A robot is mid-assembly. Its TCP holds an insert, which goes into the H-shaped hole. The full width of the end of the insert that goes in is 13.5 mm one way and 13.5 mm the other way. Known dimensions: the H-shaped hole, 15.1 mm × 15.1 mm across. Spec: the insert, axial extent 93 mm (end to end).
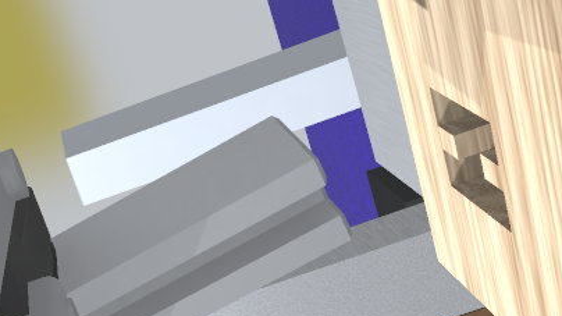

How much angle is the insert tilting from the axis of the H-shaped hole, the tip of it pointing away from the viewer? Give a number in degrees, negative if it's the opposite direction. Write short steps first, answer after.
If it were straight, the insert would be seen about 79° from end-on
It's seen about 81° from end-on
Its back end leans 81 - 79 = 2° away from the viewer, so its tip points toward the viewer
Answer: -2
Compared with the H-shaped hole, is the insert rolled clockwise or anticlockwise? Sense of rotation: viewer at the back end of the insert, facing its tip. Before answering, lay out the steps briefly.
Across its tip, its midline runs from [297, 137] to [330, 208]
Matched to the H-shaped hole, that would run from [295, 135] to [333, 210]
So it's rolled about 7° clockwise
Answer: Clockwise
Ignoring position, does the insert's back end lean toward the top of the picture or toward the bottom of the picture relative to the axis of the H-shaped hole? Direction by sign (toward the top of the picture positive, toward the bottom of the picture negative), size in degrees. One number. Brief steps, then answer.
Tip at [314, 173]
30 mm back along its center line: [113, 282]
If it were straight, that would be at [97, 249]
The difference has a component of 36.7 px toward the bottom of the picture
At about 7.52 px/mm, that's 36.7 / 7.52 = 4.9 mm
Its back end leans asin(4.9 / 30) = 9° that way, so its tip points toward the top of the picture
Answer: -9
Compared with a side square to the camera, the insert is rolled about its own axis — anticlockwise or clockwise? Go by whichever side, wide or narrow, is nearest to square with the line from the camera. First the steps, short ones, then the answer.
Across its tip, its midline runs from [297, 137] to [330, 208]
Square to the camera, that would run from [289, 133] to [339, 214]
So it's rolled about 36° clockwise
Answer: Clockwise
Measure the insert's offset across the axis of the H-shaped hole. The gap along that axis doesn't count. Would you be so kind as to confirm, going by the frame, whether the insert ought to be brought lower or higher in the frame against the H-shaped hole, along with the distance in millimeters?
Lower, 4.4 mm
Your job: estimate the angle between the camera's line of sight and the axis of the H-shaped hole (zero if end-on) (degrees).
70
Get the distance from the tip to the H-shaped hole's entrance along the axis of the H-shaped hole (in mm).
18.1
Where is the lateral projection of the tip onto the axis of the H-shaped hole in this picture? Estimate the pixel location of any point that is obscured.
[329, 205]
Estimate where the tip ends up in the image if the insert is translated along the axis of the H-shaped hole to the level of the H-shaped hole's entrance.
[451, 125]
